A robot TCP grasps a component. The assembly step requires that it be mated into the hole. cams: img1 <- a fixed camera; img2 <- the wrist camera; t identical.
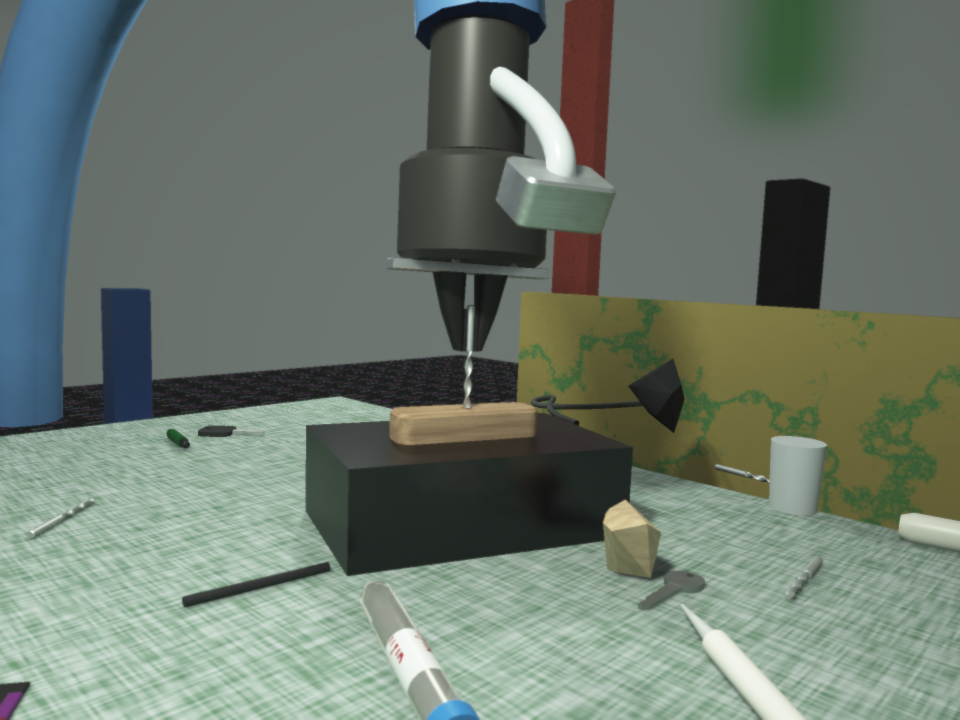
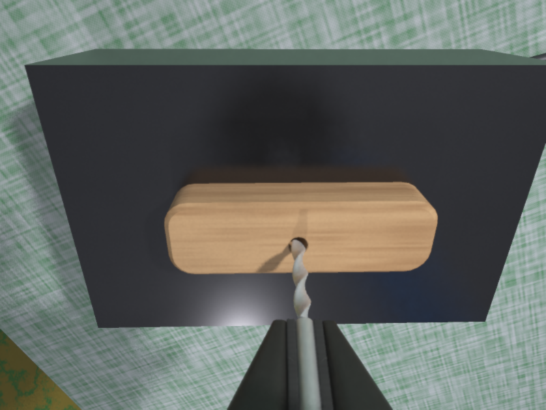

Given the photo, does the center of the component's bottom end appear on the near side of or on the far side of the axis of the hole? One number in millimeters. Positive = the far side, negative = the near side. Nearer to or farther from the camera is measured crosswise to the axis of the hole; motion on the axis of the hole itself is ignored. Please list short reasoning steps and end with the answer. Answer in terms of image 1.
Image 1: leading end at [466, 407], hole at [466, 407]
Image 2: leading end at [298, 244], hole at [298, 245]
Let g be the gap along the axis, d the offset away from image 1's camera, and s the offset to the right in image 1
s ≈ 0.4 mm
In image 1 it looks 0.1 mm out along the axis: 0.98 g + 0.18 d = 0.1
In image 2 it looks -0.5 mm out along the axis: 0.55 g + 0.71 d - 0.44 s = -0.5
Solving: g = 0.2 mm, d = -0.6 mm
=> -0.6
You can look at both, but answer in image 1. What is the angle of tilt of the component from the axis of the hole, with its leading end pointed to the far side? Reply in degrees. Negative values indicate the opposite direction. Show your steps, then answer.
If it were straight, the component would be seen about 79° from end-on
It's seen about 83° from end-on
Its rear end leans 83 - 79 = 4° to the far side, so its leading end points to the near side
=> -4
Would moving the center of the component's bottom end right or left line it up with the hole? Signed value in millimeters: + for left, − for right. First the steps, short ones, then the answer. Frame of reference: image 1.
Leading end at [466, 407], hole at [466, 407]
Gap along the axis ≈ 0.2 mm
Pushed straight in, it lands at [466, 407]
Its miss has a component of 0.7 px right
Scale that way ≈ 1.75 px/mm
Offset = 0.7 / 1.75 = 0.4 mm
=> 0.4
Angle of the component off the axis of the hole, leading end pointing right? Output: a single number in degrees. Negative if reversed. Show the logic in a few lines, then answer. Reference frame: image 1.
Leading end at [466, 407]
50 mm back along its center line: [470, 319]
If it were straight, that would be at [469, 319]
The difference has a component of 0.7 px right
At about 1.77 px/mm, that's 0.7 / 1.77 = 0.4 mm
Its rear end leans asin(0.4 / 50) = 0° that way
=> 0
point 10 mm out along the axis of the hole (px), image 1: [466, 390]
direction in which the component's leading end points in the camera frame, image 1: [-0.04, 1.00, 0.05]
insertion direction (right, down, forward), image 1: [-0.04, 0.99, 0.12]
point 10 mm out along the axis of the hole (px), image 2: [300, 264]
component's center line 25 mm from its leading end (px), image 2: [302, 301]
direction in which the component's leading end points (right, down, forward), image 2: [0.01, -0.51, 0.86]
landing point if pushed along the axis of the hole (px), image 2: [297, 243]
